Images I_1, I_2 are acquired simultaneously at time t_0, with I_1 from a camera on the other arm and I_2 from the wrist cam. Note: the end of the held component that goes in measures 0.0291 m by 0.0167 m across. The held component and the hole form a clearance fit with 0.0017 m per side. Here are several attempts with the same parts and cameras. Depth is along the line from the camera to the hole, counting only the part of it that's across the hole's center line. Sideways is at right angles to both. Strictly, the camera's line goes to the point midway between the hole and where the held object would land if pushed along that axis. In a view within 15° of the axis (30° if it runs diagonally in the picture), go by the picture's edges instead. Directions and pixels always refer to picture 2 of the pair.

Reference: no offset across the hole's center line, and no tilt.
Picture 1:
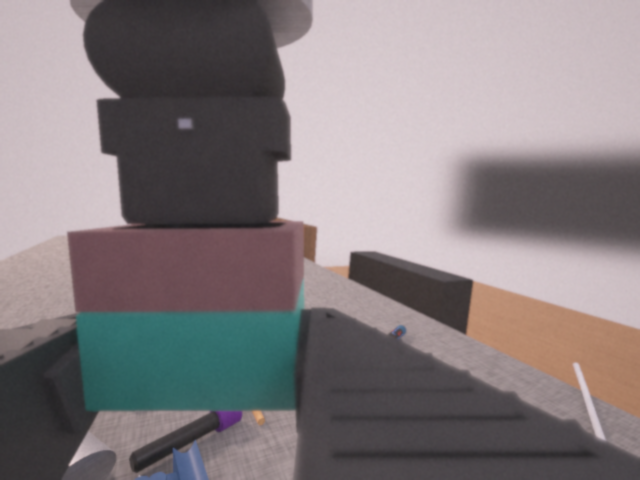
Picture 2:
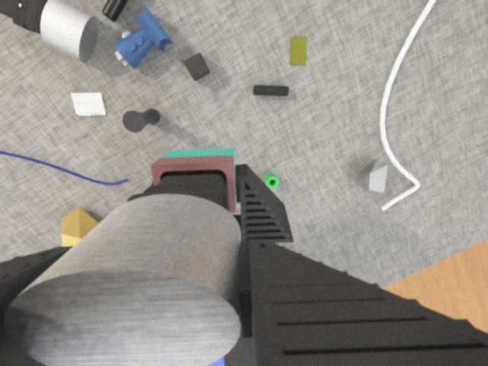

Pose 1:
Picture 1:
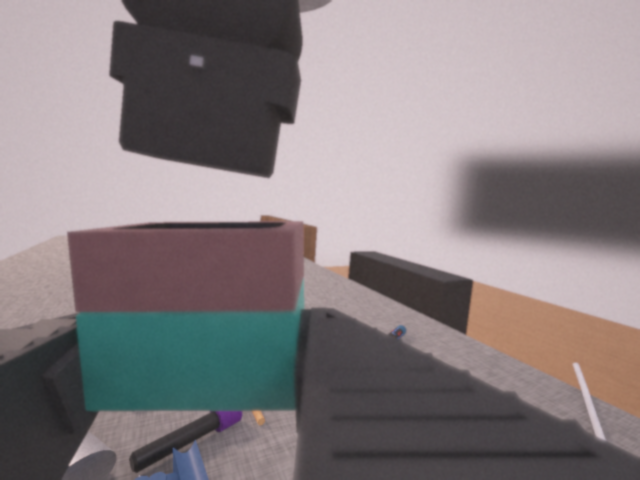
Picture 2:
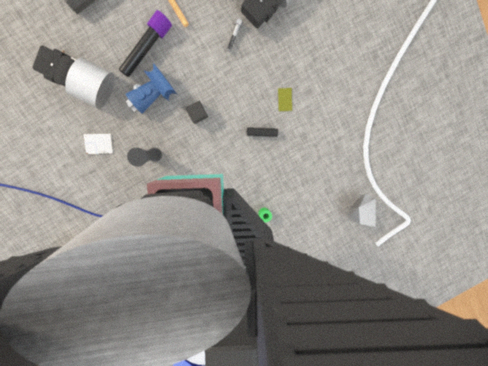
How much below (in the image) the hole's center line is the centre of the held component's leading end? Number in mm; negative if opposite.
-2
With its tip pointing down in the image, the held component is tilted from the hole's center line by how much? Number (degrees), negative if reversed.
0
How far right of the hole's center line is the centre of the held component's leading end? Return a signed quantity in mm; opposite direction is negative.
-2

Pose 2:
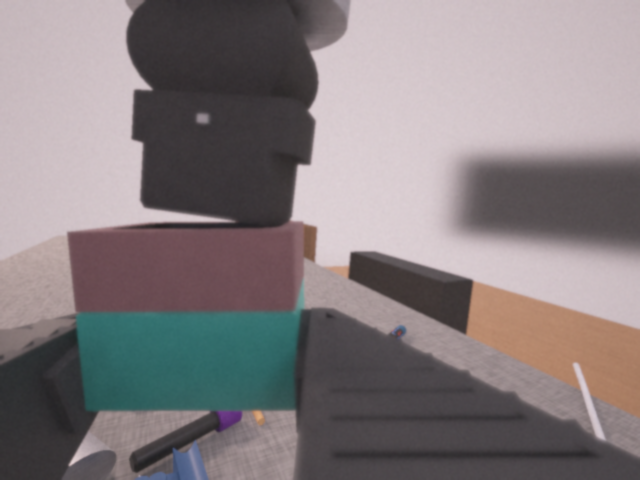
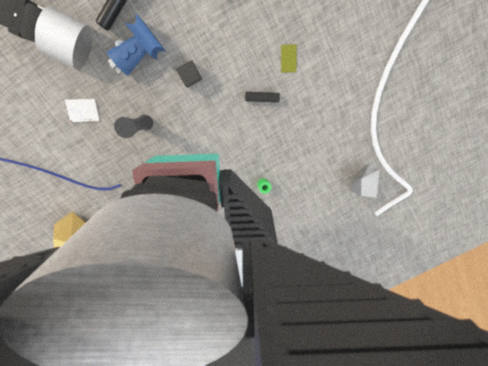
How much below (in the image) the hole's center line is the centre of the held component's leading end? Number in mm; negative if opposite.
-1
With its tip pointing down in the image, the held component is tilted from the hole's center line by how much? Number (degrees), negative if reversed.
0
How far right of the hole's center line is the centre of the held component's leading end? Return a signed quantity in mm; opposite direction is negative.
2

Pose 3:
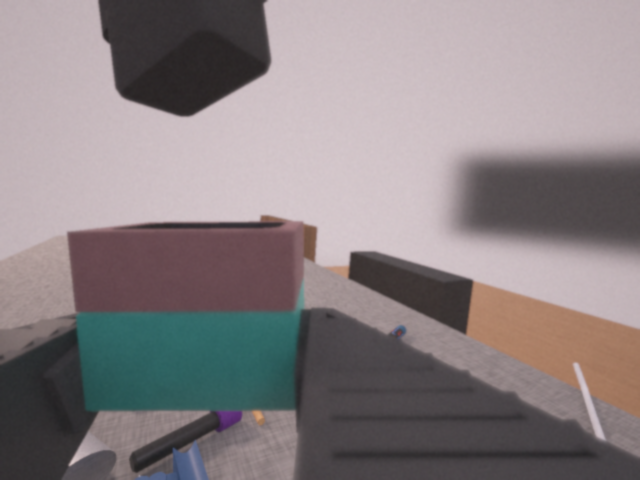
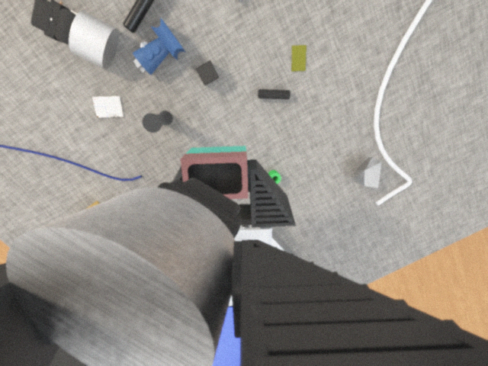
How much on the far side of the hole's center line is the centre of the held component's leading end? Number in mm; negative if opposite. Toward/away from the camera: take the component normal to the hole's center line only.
3
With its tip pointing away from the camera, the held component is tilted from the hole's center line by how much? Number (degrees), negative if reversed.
6
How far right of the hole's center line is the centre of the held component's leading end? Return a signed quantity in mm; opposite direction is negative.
1
